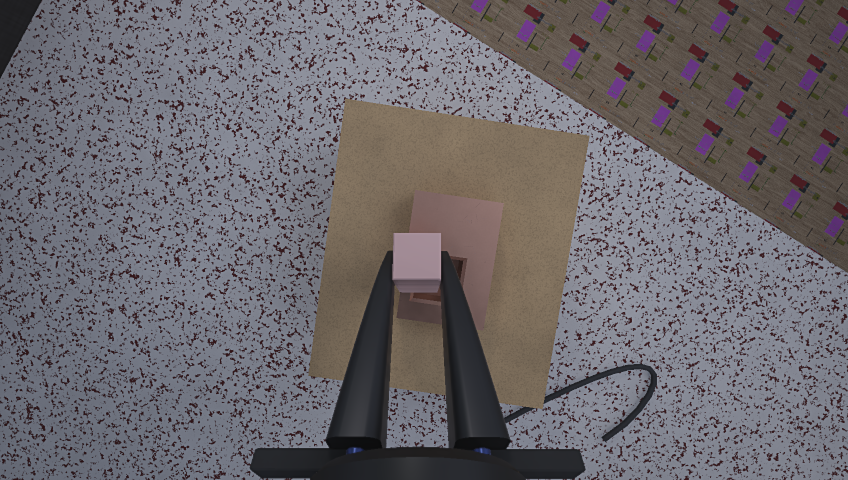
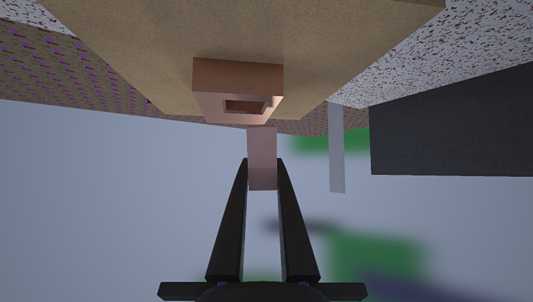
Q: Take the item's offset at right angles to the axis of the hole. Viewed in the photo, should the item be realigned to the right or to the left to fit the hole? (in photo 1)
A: Right
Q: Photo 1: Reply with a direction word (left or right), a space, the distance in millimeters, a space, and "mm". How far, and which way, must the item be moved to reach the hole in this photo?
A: right 12.5 mm
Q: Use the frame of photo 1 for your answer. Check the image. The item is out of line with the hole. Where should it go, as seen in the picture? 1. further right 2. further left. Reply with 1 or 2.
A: 1
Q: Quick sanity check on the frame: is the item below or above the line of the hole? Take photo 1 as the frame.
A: Above
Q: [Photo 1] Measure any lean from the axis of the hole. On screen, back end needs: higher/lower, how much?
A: Lower, 18°
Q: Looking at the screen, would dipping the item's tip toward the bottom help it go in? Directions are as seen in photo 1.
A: No
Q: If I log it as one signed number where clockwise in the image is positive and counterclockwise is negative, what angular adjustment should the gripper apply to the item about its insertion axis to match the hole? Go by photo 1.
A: 8°
